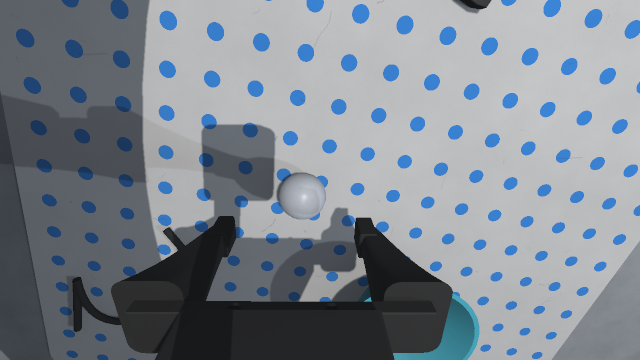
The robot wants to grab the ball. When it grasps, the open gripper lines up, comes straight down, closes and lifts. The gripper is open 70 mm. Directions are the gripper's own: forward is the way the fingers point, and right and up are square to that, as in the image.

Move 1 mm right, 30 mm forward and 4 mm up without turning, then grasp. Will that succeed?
Yes

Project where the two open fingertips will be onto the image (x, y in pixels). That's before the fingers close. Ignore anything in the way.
(247, 198) and (350, 199)

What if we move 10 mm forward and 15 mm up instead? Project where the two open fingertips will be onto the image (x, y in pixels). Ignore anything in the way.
(237, 197) and (354, 198)

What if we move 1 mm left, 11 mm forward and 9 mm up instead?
(238, 205) and (352, 206)
